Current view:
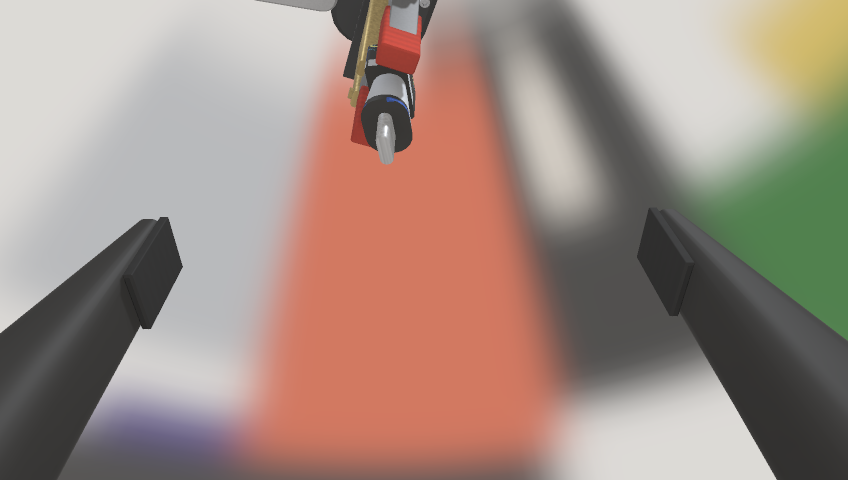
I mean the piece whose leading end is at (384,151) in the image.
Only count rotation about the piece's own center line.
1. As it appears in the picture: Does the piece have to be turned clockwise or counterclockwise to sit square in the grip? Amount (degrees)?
clockwise, 26.3°
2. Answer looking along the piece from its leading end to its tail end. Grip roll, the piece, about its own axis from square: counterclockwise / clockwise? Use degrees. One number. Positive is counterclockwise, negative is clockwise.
26.3
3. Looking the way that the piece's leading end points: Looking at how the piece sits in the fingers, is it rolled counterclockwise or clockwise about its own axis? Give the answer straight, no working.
clockwise
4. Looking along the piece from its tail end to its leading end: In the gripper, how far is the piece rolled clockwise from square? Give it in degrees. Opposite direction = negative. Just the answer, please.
26.3
